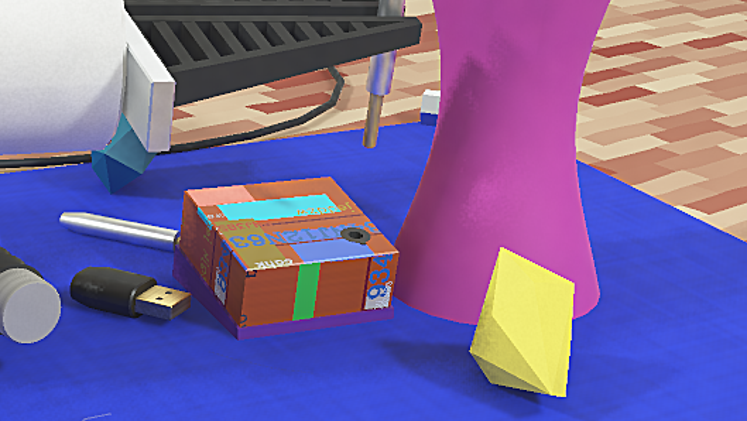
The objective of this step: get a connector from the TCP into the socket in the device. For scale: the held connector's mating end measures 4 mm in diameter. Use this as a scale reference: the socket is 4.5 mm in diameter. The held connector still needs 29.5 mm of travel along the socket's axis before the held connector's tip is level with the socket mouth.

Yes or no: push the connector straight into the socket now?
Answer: Yes. It's lined up and straight, so push it straight in.
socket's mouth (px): (355, 235)
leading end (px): (368, 146)
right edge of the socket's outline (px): (363, 236)
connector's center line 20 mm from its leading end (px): (378, 83)
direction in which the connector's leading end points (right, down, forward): [-0.18, 0.85, 0.50]
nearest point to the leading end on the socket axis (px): (368, 146)
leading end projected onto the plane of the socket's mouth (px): (355, 235)
